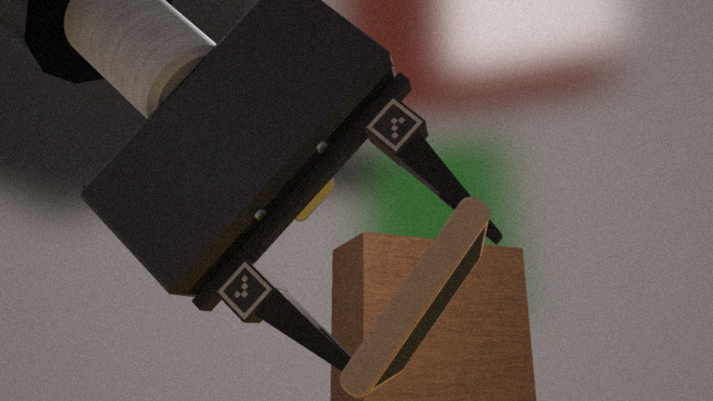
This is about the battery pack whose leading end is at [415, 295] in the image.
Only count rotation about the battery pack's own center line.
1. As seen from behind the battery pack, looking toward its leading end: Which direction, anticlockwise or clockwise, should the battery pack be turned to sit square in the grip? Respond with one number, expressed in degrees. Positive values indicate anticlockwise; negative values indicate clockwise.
7
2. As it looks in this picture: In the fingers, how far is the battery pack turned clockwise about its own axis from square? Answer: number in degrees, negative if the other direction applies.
-7
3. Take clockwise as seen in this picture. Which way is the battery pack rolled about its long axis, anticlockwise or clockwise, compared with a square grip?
Anticlockwise
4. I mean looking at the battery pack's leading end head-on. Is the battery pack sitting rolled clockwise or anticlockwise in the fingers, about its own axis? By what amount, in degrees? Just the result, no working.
7° anticlockwise
